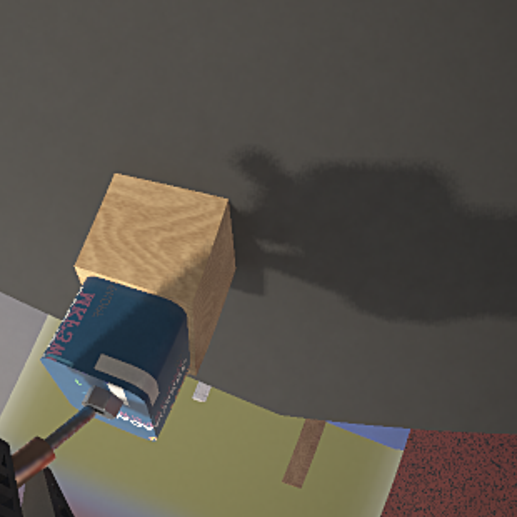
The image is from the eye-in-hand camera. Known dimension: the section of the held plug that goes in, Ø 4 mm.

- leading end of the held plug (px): (92, 409)
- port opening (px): (98, 410)
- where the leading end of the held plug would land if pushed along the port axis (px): (93, 407)
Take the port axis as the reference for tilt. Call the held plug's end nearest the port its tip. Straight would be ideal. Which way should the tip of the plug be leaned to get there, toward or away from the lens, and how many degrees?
Toward the lens, 19°
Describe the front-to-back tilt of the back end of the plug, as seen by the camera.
Leaning toward the camera
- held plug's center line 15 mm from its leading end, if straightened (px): (66, 457)
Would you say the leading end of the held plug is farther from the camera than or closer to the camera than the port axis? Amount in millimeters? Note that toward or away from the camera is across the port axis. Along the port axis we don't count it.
Can't tell exactly from this view: somewhere between 7.0 mm closer and 3.0 mm farther. I'd look again from closer, or from another side.
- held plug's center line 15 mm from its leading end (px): (53, 441)
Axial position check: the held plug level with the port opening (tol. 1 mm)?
yes
